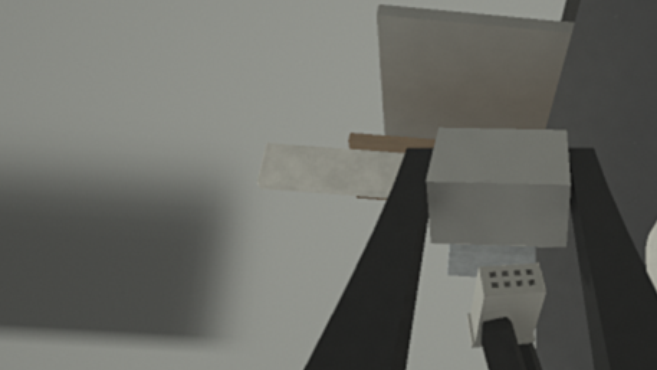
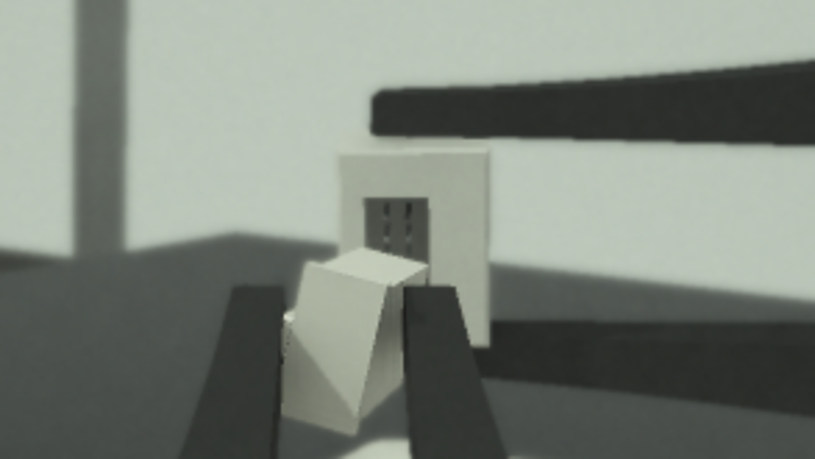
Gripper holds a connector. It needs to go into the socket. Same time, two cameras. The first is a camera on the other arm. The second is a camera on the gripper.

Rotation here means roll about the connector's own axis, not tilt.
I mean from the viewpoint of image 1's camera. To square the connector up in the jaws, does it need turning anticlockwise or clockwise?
Clockwise
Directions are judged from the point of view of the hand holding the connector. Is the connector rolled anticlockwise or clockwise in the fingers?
Clockwise
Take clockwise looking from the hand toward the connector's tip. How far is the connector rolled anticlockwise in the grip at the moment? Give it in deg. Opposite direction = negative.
-12.6
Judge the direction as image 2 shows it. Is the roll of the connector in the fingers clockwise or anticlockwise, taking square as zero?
Clockwise
